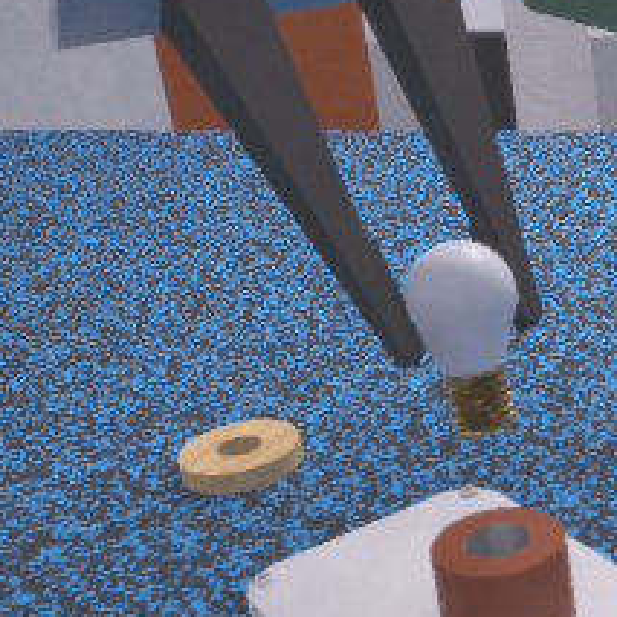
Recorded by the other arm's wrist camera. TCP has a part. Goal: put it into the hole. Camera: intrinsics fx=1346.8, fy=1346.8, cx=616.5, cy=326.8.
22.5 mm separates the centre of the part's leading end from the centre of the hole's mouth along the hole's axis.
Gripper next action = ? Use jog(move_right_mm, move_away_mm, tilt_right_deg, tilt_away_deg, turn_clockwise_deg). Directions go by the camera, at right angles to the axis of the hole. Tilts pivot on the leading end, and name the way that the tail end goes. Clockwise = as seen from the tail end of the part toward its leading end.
jog(-1.0, -3.0, 3, -7, 0)

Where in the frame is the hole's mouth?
[497, 539]

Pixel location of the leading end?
[485, 426]

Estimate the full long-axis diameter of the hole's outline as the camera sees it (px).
68 px

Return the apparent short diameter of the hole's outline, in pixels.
34 px

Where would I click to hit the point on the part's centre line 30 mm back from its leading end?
[454, 271]

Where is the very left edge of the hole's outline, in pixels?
[463, 545]

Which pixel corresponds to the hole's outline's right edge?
[531, 534]

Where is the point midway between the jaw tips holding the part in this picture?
[473, 343]

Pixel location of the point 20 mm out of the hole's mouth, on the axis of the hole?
[483, 446]

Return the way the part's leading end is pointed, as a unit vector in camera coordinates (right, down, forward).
[0.16, 0.95, 0.26]

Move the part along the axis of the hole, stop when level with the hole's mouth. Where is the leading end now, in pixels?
[501, 531]
